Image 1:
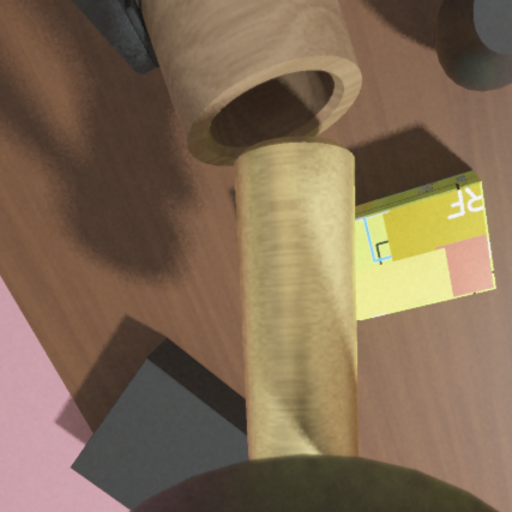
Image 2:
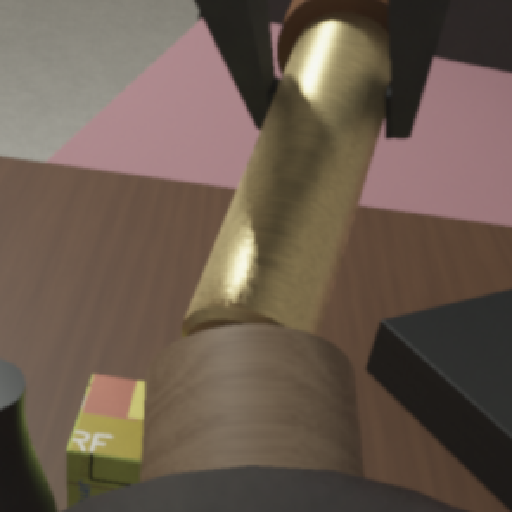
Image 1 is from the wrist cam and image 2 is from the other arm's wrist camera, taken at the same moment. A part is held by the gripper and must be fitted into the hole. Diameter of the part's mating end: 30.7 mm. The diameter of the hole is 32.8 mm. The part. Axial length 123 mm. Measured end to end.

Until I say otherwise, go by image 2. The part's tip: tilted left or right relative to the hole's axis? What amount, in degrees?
Left, 17 deg
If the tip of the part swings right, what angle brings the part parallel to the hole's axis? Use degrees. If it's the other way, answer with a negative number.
17
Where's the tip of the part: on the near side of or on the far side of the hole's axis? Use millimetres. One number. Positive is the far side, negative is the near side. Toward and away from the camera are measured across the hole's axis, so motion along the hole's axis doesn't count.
2.8
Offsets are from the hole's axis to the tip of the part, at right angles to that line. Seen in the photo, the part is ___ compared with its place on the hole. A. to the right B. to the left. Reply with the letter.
B
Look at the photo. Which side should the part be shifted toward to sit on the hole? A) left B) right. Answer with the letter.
B
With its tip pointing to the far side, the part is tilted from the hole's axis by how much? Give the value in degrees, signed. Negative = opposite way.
-1
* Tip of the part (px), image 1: (293, 155)
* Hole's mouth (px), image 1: (274, 118)
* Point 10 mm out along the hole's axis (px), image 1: (287, 157)
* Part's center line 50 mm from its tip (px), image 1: (300, 352)
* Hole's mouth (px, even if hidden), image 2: (249, 384)
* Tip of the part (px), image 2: (242, 356)
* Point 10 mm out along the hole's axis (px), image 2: (248, 346)
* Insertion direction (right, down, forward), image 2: [0.01, 0.89, -0.46]
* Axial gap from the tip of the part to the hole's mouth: 9.0 mm
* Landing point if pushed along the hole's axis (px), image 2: (242, 390)
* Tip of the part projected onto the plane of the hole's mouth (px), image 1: (282, 120)
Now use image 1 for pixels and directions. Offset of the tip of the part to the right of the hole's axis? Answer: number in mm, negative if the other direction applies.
1.7
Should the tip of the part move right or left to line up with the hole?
Left
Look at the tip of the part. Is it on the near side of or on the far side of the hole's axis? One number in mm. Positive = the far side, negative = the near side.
2.7
